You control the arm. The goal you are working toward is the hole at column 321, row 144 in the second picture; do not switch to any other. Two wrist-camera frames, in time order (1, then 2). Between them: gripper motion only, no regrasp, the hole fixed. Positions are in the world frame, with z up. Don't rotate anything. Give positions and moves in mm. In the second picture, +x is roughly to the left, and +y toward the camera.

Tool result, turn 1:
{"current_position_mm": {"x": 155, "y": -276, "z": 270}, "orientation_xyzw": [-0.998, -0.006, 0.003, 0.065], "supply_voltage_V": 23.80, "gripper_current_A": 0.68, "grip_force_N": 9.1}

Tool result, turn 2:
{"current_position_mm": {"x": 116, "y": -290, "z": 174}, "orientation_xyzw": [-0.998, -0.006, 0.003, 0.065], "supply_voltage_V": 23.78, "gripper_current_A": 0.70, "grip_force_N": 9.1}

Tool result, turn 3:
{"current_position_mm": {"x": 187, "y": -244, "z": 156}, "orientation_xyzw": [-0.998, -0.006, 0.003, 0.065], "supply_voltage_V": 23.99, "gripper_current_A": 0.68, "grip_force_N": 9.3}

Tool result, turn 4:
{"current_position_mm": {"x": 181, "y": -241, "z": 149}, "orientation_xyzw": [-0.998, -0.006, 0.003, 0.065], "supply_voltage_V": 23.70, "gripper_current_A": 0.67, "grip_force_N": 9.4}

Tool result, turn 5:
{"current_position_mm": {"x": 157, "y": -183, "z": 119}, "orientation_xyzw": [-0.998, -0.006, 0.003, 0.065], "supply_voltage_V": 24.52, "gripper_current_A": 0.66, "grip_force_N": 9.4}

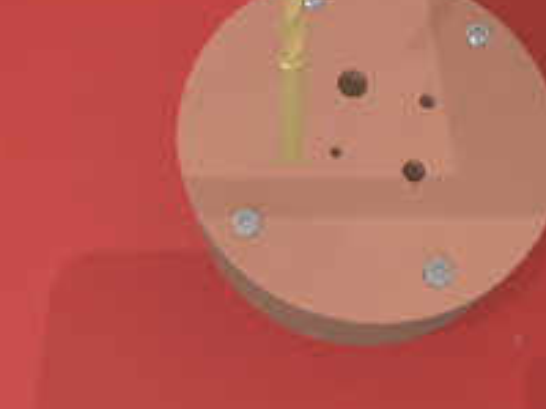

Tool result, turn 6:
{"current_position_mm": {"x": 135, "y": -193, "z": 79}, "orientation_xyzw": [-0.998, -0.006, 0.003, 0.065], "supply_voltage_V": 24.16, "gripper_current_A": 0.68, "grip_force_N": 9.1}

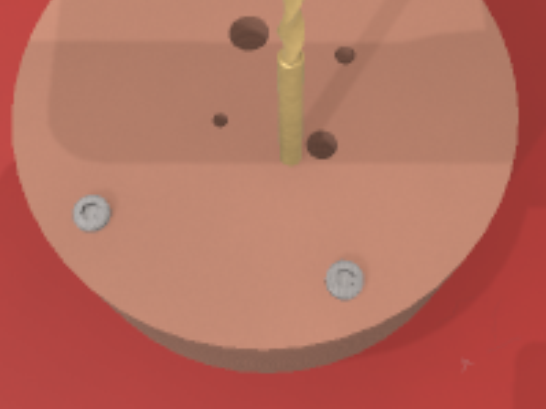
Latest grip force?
9.1 N
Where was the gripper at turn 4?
{"x": 181, "y": -241, "z": 149}
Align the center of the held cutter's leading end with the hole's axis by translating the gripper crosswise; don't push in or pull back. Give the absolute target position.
{"x": 130, "y": -195, "z": 79}
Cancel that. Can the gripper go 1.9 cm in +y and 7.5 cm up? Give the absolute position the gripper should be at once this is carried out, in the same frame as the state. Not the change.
{"x": 135, "y": -174, "z": 154}
